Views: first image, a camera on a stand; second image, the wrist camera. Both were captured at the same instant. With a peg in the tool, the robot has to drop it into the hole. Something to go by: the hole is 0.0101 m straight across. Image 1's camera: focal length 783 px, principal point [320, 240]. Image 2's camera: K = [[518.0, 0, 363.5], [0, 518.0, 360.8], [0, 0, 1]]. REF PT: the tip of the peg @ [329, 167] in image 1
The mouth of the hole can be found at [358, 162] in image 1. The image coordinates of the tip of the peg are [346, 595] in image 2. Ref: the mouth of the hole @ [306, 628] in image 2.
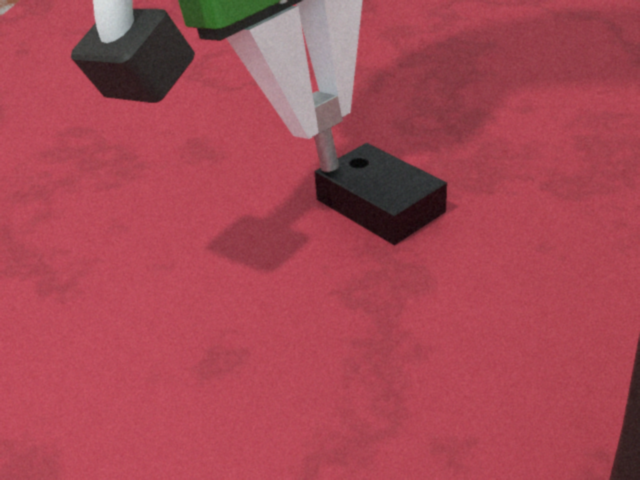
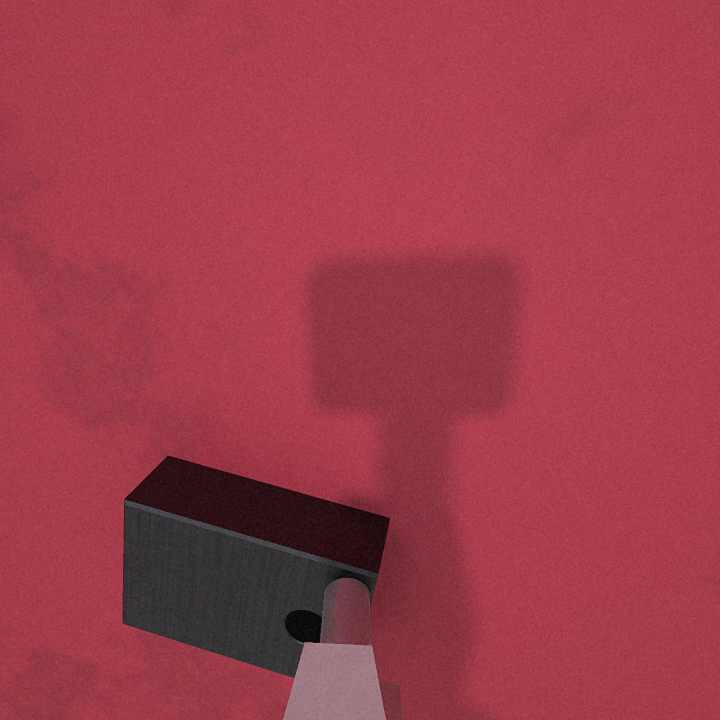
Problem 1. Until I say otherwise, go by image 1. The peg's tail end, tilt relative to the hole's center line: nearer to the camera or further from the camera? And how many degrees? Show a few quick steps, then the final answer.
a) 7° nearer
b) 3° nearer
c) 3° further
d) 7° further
Tip at [329, 167]
30 mm back along its center line: [318, 112]
If it were straight, that would be at [326, 114]
The difference has a component of 3.6 px further from the camera
At about 1.01 px/mm, that's 3.6 / 1.01 = 3.6 mm
Its tail end leans asin(3.6 / 30) = 7° that way, so its tip points nearer to the camera
So: d

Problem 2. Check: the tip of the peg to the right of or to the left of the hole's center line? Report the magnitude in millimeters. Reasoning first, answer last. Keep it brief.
Tip at [329, 167], hole at [358, 162]
Gap along the axis ≈ 1.0 mm
Pushed straight in, it lands at [330, 168]
Its miss has a component of 29.2 px to the left
Scale that way ≈ 1.96 px/mm
Offset = 29.2 / 1.96 = 14.9 mm
So: 14.9 mm left

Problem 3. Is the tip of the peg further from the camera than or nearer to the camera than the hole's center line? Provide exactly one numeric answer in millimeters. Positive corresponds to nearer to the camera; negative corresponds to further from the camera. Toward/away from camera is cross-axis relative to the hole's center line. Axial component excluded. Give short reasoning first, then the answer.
Image 1: tip at [329, 167], hole at [358, 162]
Image 2: tip at [346, 595], hole at [306, 628]
Let g be the gap along the axis, d the offset away from image 1's camera, and s the offset to the right in image 1
s ≈ -14.9 mm
In image 1 it looks -1.5 mm out along the axis: 0.84 g + 0.54 d + 0.01 s = -1.5
In image 2 it looks 5.7 mm across the axis (right is positive): 0.8 d - 0.6 s = 5.7
Solving: g = 1.0 mm, d = -4.0 mm
So: +4.0

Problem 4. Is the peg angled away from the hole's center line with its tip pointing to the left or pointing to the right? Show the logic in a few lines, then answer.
Tip at [329, 167]
30 mm back along its center line: [318, 112]
If it were straight, that would be at [326, 114]
The difference has a component of 8.2 px to the left
At about 2.06 px/mm, that's 8.2 / 2.06 = 4.0 mm
Its tail end leans asin(4.0 / 30) = 8° that way, so its tip points to the right
So: Right
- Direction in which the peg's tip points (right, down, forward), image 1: [0.20, 0.84, 0.51]
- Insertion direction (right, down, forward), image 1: [0.07, 0.79, 0.62]
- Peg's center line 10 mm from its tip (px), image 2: [345, 637]
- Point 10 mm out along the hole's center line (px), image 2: [292, 669]
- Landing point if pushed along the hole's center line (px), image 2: [347, 591]

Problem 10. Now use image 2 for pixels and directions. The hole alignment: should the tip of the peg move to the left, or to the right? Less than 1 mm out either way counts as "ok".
Left

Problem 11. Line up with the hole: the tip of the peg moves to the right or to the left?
Left

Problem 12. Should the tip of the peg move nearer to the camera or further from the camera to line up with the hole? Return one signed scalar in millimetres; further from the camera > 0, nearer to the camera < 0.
+14.1

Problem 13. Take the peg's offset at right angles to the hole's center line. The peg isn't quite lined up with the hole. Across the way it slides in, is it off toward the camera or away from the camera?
toward
